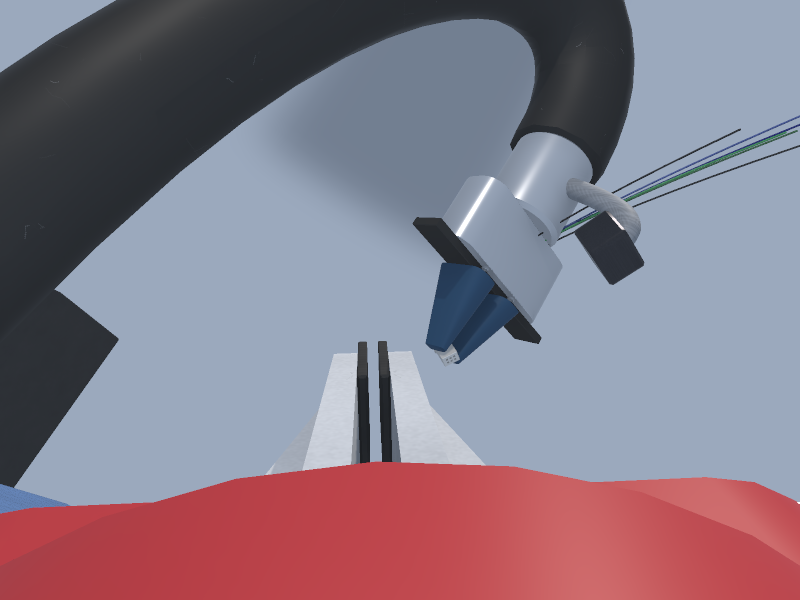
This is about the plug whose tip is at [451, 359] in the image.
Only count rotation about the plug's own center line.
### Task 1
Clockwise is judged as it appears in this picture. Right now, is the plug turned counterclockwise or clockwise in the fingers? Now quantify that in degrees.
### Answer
clockwise, 18°

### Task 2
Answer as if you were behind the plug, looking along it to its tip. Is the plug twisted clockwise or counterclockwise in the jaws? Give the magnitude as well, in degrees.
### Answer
counterclockwise, 18°

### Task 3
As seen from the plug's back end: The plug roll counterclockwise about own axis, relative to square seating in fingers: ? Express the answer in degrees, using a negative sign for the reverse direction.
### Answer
18
